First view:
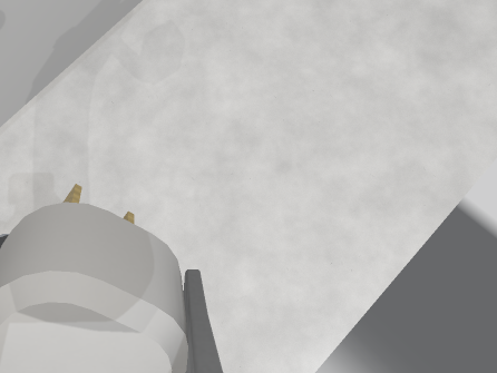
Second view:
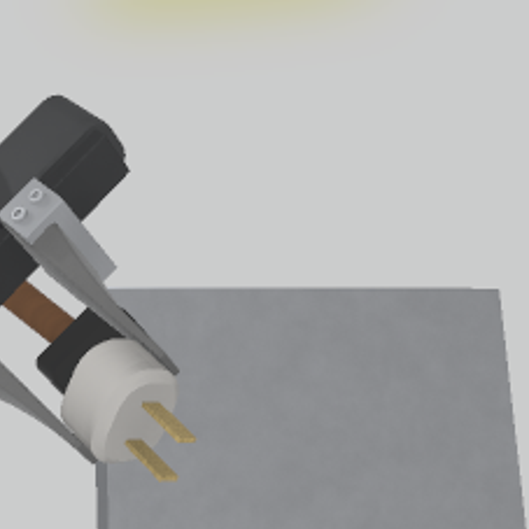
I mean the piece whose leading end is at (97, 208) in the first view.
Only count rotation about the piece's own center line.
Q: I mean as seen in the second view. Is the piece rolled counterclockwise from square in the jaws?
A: Yes

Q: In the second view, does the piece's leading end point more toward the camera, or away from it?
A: Toward

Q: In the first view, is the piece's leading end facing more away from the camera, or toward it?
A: Away
